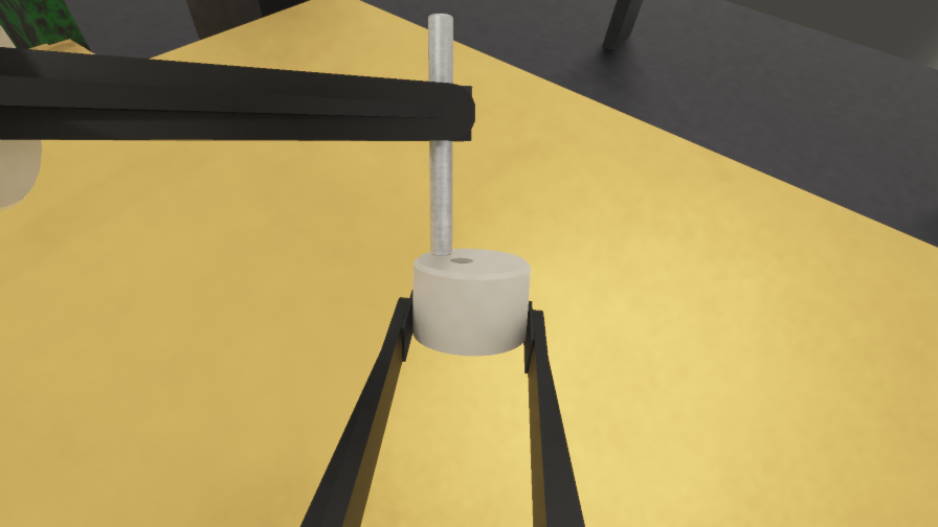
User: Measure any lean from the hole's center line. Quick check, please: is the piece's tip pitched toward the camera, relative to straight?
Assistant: No

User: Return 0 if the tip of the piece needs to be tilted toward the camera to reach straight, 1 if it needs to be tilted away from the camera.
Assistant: 0

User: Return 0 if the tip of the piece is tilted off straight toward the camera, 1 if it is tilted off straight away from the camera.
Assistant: 1

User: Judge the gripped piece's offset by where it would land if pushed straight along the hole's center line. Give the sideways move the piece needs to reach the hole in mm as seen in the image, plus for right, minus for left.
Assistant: +6.0 mm
